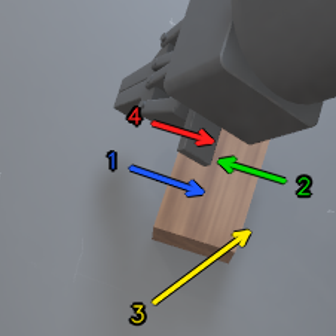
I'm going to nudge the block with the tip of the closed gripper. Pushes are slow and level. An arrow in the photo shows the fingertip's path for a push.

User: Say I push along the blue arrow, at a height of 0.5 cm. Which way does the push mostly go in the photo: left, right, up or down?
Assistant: right

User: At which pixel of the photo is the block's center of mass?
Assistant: [210, 189]

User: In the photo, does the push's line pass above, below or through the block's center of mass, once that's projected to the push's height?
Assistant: Through it

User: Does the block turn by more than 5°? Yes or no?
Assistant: No
